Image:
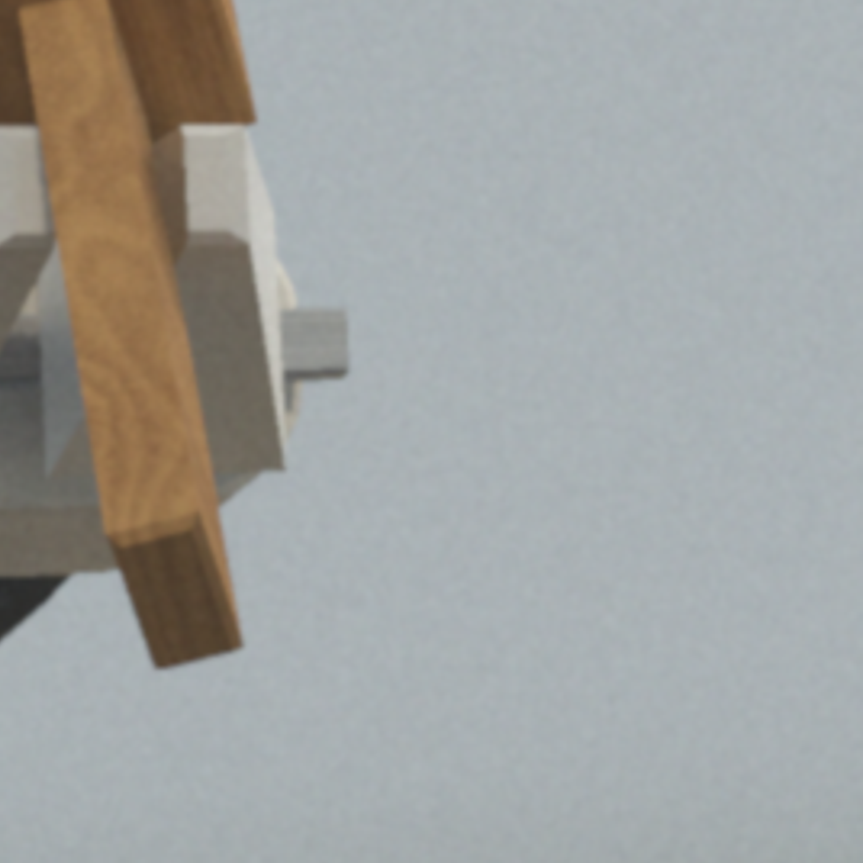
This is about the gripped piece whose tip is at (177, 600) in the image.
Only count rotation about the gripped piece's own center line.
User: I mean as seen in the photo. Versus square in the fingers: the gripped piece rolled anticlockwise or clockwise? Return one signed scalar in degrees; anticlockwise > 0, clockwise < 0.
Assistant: 19
